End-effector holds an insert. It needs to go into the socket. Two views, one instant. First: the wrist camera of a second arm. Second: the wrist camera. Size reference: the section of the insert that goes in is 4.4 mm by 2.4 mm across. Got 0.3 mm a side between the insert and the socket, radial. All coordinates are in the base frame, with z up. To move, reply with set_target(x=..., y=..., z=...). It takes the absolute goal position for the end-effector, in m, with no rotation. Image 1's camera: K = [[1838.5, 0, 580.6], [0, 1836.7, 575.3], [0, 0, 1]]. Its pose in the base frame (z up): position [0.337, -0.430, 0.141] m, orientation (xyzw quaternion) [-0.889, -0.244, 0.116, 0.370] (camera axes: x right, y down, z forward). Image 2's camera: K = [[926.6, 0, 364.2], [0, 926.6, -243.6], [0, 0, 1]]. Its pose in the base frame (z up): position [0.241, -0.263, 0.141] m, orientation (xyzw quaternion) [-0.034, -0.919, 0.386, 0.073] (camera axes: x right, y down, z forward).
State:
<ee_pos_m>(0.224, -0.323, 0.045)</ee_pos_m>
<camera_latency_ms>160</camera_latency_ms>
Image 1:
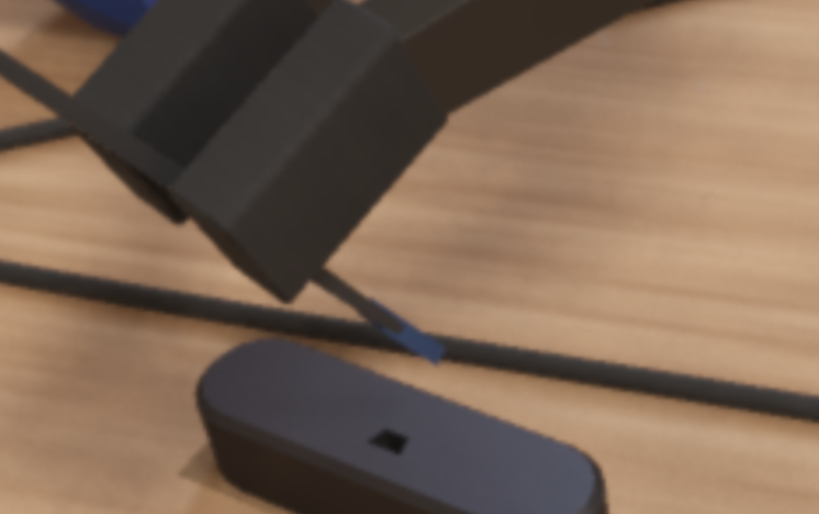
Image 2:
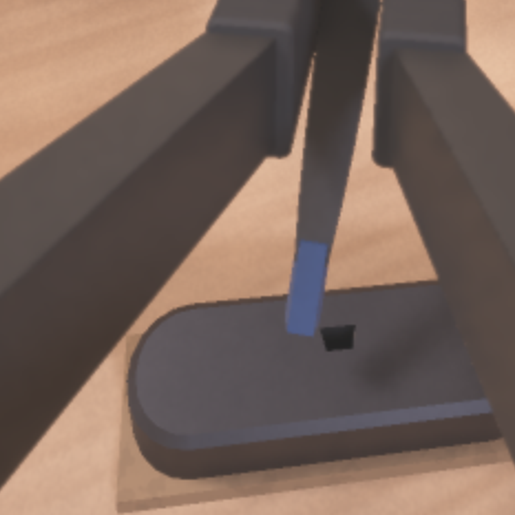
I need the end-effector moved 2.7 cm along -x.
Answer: set_target(x=0.197, y=-0.323, z=0.045)
